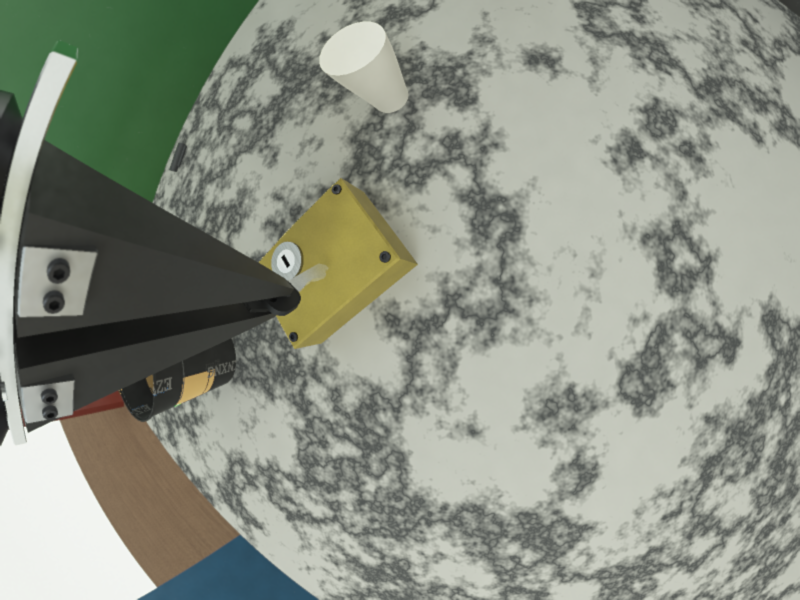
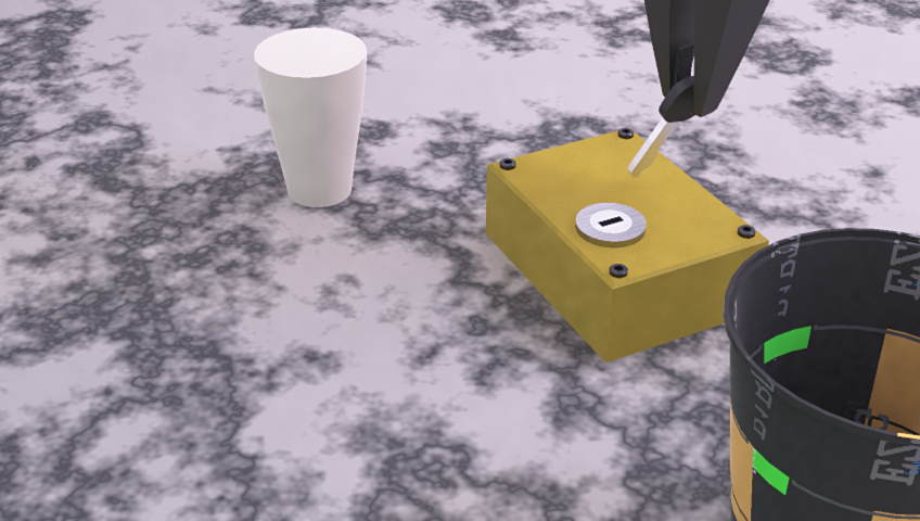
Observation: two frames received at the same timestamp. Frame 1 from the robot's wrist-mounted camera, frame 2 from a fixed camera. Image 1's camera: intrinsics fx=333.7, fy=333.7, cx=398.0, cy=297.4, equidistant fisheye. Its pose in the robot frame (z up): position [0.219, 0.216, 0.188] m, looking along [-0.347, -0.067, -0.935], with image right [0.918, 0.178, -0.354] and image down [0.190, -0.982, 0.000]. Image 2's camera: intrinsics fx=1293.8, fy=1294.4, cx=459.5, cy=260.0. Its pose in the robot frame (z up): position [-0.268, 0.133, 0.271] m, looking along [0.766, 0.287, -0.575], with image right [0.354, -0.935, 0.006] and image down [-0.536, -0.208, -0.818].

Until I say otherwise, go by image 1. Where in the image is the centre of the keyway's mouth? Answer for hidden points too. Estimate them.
[285, 261]
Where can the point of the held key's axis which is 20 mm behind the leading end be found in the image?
[302, 281]
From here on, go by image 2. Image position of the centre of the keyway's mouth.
[610, 221]
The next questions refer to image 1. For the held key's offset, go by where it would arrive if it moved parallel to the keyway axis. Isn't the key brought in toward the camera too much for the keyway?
Yes
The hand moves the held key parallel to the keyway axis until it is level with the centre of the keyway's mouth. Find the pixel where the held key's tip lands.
[327, 268]
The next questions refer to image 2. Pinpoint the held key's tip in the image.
[633, 174]
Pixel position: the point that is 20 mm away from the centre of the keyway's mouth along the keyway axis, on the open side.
[615, 170]
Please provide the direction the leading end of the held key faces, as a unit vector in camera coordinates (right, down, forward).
[-0.39, 0.63, 0.67]
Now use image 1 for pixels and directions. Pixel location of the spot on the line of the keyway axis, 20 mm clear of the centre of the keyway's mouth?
[262, 258]
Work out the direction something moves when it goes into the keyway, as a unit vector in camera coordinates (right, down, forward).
[0.35, 0.00, 0.94]
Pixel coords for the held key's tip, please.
[326, 268]
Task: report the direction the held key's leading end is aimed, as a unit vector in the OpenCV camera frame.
[0.43, -0.41, 0.81]
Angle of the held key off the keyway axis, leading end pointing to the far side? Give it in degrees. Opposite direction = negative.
-3
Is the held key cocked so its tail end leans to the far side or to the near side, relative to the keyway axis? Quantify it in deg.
Far side, 3 deg
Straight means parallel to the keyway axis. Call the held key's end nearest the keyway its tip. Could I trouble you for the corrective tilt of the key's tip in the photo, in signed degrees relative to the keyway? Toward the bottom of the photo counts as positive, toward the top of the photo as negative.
+25°
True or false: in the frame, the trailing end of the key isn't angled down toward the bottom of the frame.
False
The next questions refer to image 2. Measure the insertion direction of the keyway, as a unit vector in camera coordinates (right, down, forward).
[-0.01, 0.82, 0.57]
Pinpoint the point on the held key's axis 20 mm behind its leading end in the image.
[661, 135]
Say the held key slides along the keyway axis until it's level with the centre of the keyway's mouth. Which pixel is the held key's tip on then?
[633, 177]
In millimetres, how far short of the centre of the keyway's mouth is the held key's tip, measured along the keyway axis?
0.9 mm
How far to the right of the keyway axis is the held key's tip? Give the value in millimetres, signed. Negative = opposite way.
+6.1
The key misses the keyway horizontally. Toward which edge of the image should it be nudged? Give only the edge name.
left
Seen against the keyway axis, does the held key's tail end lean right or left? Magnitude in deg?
Right, 24 deg
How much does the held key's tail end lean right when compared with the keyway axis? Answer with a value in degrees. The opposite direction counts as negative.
+24
